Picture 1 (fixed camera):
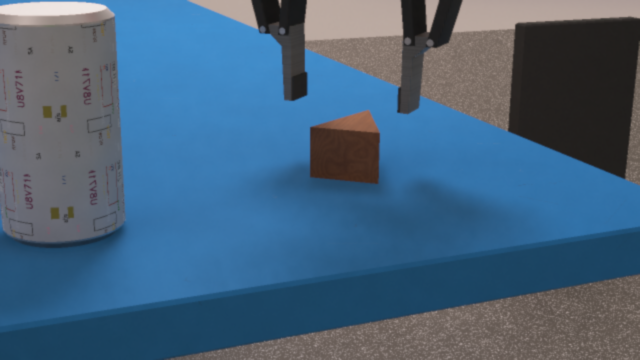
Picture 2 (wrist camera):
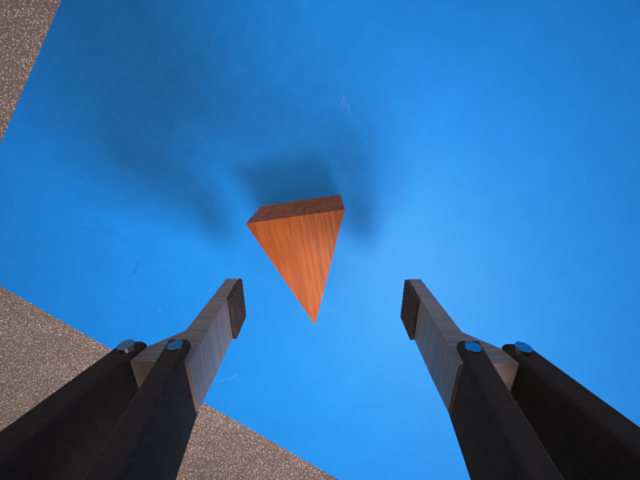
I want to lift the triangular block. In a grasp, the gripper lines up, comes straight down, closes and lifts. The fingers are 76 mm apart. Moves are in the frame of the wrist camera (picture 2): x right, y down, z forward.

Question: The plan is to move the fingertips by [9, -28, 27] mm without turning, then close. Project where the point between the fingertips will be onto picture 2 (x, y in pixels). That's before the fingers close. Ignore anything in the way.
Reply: [337, 239]

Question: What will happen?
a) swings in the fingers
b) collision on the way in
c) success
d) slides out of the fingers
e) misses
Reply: b
